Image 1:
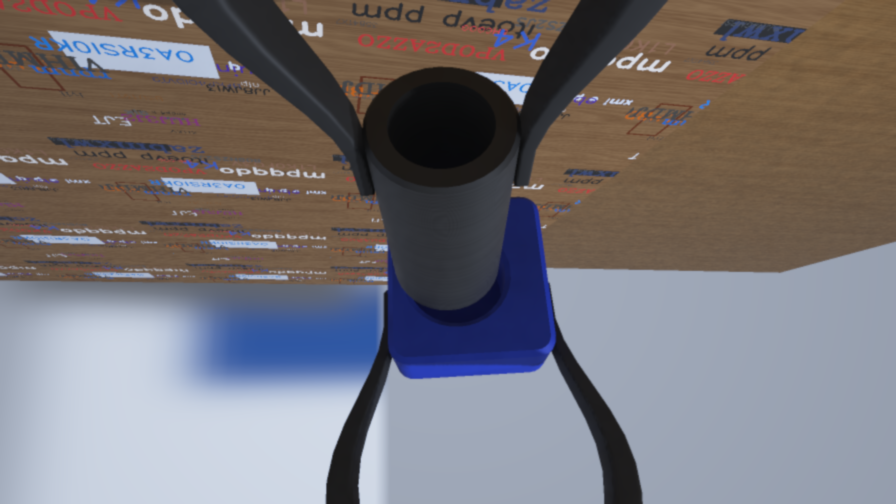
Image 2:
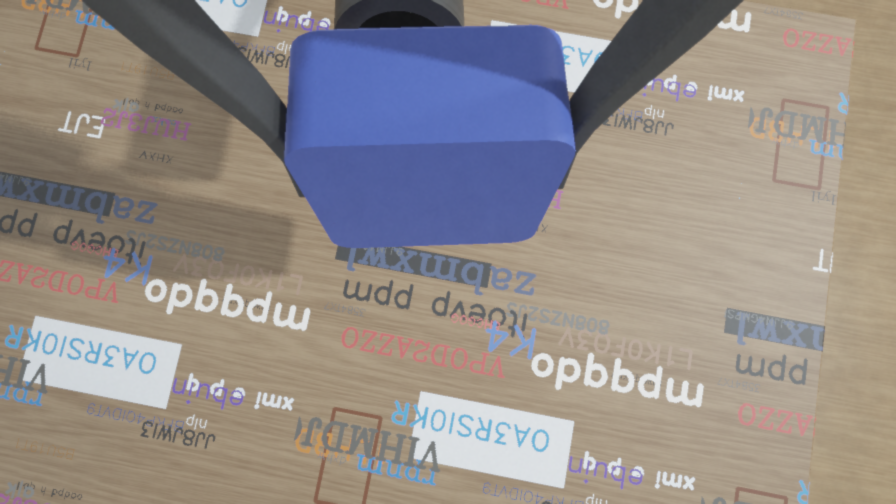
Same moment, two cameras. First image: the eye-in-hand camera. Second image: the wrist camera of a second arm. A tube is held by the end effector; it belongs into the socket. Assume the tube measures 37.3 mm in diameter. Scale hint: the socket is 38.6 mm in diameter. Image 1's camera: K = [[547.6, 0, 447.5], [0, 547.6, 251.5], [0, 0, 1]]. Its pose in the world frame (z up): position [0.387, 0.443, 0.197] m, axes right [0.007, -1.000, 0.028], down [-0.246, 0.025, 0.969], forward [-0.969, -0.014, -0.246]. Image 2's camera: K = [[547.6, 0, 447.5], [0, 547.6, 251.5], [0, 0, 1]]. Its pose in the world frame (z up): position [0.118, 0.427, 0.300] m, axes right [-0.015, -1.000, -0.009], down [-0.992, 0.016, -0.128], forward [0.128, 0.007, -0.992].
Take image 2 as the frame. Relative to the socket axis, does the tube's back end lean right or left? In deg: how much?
0.8° right

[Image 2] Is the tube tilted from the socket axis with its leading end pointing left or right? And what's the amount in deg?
0.8° left

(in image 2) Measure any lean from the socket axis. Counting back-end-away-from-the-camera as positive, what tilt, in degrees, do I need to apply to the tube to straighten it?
-1.6 degrees

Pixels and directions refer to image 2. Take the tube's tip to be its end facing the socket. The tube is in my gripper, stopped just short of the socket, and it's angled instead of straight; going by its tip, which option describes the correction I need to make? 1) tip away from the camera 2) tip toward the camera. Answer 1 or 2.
1

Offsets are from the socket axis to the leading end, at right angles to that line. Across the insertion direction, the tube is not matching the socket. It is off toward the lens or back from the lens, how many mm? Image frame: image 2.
Toward the lens, 2.1 mm.

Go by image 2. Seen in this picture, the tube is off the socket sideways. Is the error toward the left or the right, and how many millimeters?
Toward the left, 3.4 mm

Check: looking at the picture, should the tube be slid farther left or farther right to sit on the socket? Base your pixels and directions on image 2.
Farther right
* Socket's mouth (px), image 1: (456, 273)
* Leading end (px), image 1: (446, 260)
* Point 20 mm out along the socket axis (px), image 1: (455, 253)
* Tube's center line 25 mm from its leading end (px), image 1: (445, 227)
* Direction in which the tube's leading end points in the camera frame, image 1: [0.01, 0.43, 0.90]
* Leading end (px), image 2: (400, 43)
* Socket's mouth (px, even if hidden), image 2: (413, 105)
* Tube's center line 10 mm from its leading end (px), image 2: (400, 15)
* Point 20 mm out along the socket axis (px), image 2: (412, 45)
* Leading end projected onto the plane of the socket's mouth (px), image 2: (401, 101)
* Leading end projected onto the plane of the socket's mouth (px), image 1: (447, 279)
